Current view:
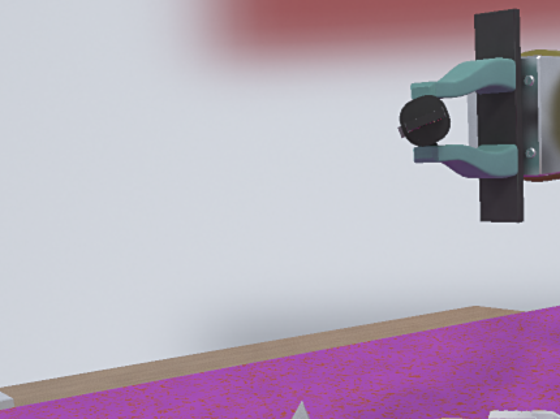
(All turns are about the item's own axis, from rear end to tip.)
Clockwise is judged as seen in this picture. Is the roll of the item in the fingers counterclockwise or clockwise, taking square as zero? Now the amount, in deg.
19° counterclockwise
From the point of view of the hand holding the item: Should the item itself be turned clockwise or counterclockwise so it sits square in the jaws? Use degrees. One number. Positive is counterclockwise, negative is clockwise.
19
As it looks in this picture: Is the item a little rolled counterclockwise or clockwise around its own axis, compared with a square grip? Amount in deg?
19° counterclockwise
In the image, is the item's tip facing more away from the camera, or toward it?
toward
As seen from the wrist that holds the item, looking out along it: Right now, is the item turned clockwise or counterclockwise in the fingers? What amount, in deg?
19° clockwise
